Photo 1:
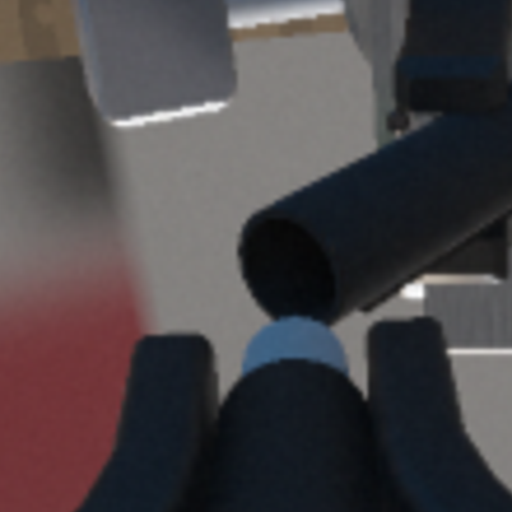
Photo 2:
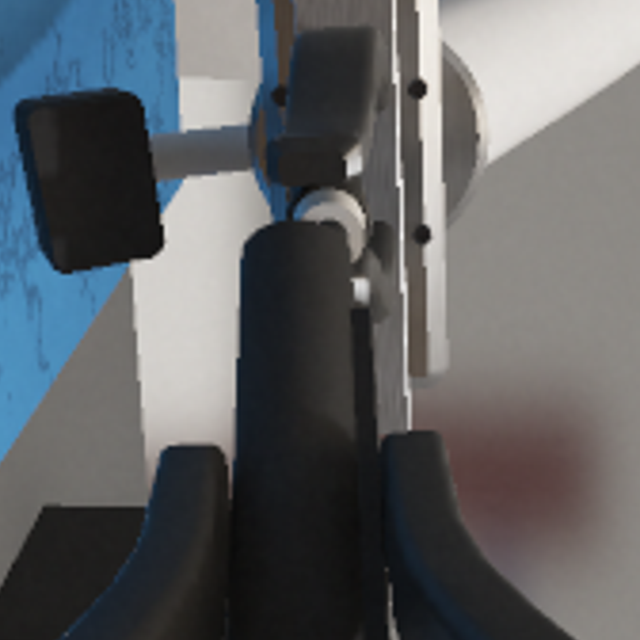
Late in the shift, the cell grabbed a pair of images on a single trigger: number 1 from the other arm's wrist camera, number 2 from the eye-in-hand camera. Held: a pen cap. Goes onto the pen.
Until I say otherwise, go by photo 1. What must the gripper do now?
Swing the pen cap's rear end 38° left and 5° away from the camera, pivoting on its leading end. Shift the pen cap 1 mm right and 5 mm away from the camera. Then push it straight on.
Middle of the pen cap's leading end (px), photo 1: [288, 272]
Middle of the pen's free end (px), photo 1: [295, 329]
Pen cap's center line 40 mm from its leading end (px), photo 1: [476, 162]
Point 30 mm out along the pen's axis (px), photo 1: [295, 229]
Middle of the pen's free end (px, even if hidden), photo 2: [330, 248]
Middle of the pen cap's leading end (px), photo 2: [296, 255]
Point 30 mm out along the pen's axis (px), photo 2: [333, 299]
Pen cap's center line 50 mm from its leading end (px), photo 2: [297, 607]
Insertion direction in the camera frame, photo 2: [-0.02, -0.28, 0.96]
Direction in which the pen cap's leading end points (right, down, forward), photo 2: [-0.03, -0.82, 0.58]
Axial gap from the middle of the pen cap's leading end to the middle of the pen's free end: 5 mm
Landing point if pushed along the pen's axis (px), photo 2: [297, 248]
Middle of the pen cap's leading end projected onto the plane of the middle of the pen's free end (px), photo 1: [288, 290]

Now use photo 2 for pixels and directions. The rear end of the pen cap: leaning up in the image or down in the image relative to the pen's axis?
Down
